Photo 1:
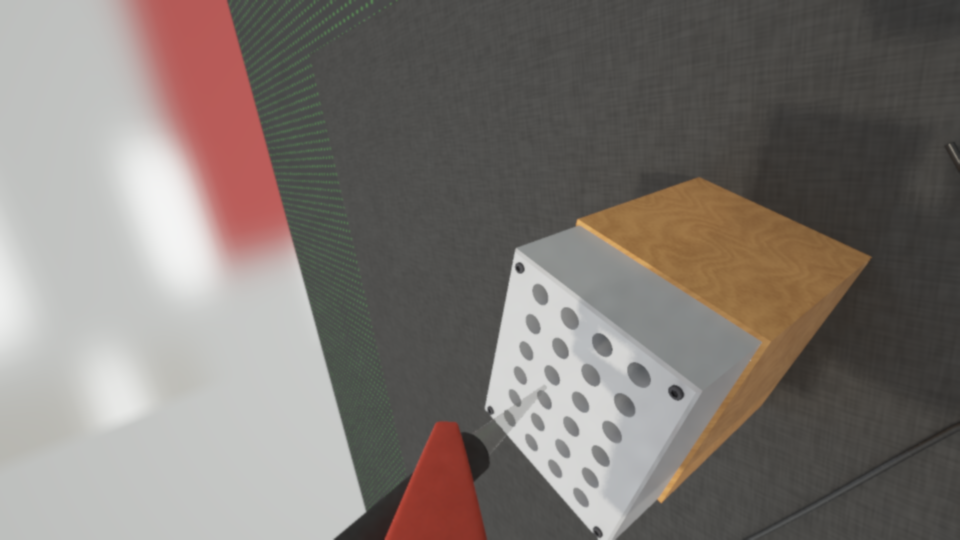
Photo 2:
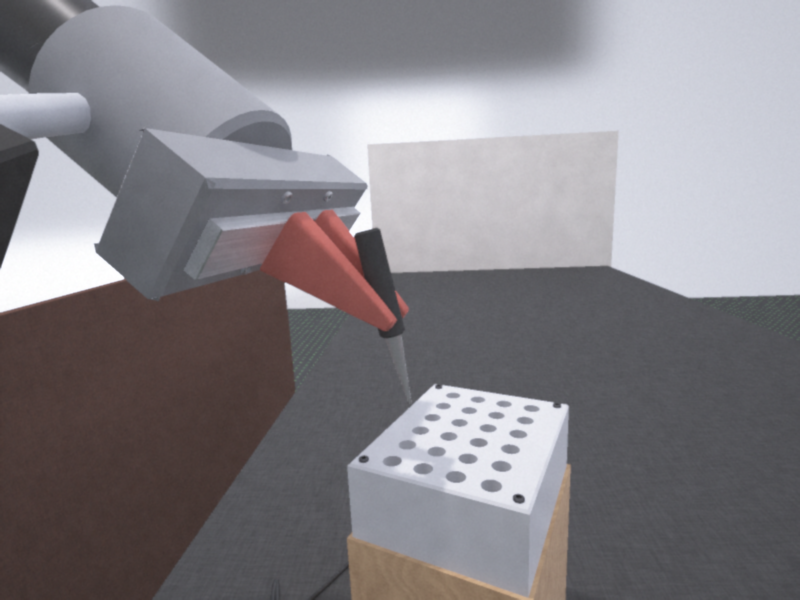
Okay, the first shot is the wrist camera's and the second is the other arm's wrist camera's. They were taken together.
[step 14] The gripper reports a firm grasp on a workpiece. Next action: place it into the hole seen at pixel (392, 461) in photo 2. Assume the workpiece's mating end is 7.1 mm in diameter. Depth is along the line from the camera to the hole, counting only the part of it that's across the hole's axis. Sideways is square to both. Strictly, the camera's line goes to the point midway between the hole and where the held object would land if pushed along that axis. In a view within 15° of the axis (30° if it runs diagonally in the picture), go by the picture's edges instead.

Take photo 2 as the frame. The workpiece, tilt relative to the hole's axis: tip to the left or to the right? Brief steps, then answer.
Tip at (410, 403)
50 mm back along its center line: (381, 290)
If it were straight, that would be at (405, 287)
The difference has a component of 23.6 px to the left
At about 2.48 px/mm, that's 23.6 / 2.48 = 9.5 mm
Its rear end leans asin(9.5 / 50) = 11° that way, so its tip points to the right
Final answer: Right
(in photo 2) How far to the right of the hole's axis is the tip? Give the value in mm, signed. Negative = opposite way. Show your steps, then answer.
Tip at (410, 403), hole at (392, 461)
Gap along the axis ≈ 31.7 mm
Pushed straight in, it lands at (412, 470)
Its miss has a component of 20.0 px to the right
Scale that way ≈ 2.23 px/mm
Offset = 20.0 / 2.23 = 9.0 mm
Final answer: +9.0
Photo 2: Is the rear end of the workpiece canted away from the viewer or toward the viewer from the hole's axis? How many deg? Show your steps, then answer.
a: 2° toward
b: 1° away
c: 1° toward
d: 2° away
If it were straight, the workpiece would be seen about 65° from end-on
It's seen about 67° from end-on
Its rear end leans 67 - 65 = 2° away from the viewer, so its tip points toward the viewer
Final answer: d
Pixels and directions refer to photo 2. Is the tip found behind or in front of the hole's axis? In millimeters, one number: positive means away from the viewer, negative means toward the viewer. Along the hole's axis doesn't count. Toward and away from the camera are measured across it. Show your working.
Photo 2: tip at (410, 403), hole at (392, 461)
Photo 1: tip at (544, 386), hole at (638, 375)
Let g be the gap along the axis, d the offset away from photo 2's camera, and s the offset to the right in photo 2
s ≈ 9.0 mm
In photo 2 it looks 22.7 mm out along the axis: 0.85 g + 0.52 d - 0.01 s = 22.7
In photo 1 it looks -12.0 mm across the axis (down is positive): 0.75 d - 0.66 s = -12.0
Solving: g = 31.8 mm, d = -8.1 mm
Final answer: -8.1
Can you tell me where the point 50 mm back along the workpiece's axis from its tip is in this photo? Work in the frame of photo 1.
(419, 499)
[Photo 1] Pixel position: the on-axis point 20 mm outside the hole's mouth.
(598, 402)
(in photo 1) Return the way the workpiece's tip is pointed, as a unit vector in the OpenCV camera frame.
[0.65, -0.33, 0.68]
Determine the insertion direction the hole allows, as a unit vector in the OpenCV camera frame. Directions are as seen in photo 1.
[0.79, -0.29, 0.54]
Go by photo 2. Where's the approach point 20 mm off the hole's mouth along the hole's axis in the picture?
(390, 420)
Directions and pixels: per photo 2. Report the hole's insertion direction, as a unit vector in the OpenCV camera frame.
[0.04, 0.98, 0.22]
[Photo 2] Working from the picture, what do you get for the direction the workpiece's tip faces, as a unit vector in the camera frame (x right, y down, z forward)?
[0.23, 0.96, 0.18]
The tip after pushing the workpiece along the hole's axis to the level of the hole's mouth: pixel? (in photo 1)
(612, 345)
